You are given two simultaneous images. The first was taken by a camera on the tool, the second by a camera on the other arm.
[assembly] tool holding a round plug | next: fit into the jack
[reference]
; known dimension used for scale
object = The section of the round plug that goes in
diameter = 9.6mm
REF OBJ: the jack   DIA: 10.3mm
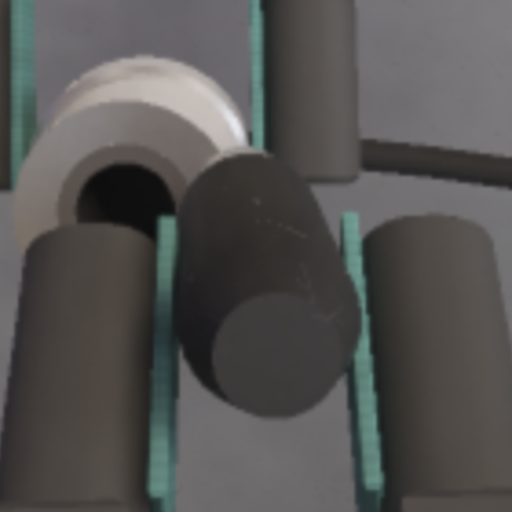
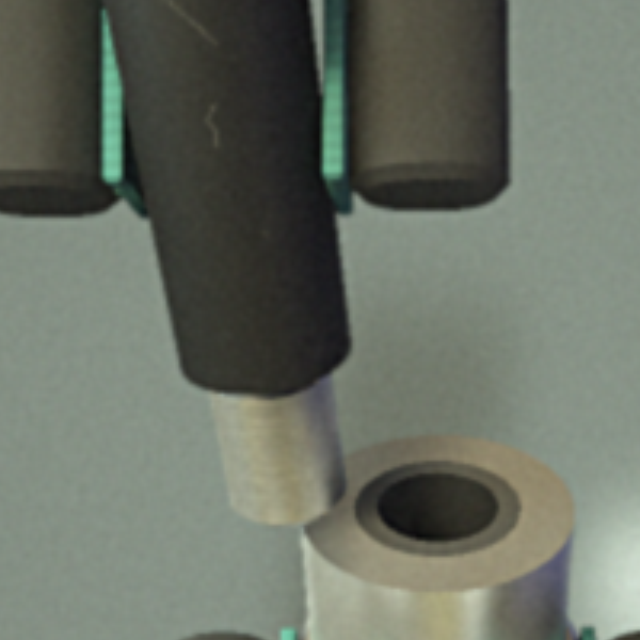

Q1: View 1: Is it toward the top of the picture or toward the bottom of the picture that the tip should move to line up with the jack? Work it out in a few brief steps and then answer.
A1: Tip at (241, 190), jack at (125, 211)
Gap along the axis ≈ 1.9 mm
Pushed straight in, it lands at (242, 186)
Its miss has a component of 25.3 px toward the top of the picture
Scale that way ≈ 9.6 px/mm
Offset = 25.3 / 9.6 = 2.6 mm
Final answer: Down
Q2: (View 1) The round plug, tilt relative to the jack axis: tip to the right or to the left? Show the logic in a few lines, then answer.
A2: Tip at (241, 190)
30 mm back along its center line: (259, 273)
If it were straight, that would be at (236, 275)
The difference has a component of 23.3 px to the right
At about 12.61 px/mm, that's 23.3 / 12.61 = 1.8 mm
Its rear end leans asin(1.8 / 30) = 3° that way, so its tip points to the left
Final answer: Left
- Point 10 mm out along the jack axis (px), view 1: (115, 236)
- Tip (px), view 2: (291, 504)
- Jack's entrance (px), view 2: (437, 506)
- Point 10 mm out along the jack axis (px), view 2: (437, 403)
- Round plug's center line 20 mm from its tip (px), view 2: (254, 279)
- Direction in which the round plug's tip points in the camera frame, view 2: [0.07, 0.83, 0.55]
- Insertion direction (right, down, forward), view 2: [0.01, 0.84, 0.55]
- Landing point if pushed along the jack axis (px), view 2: (292, 523)
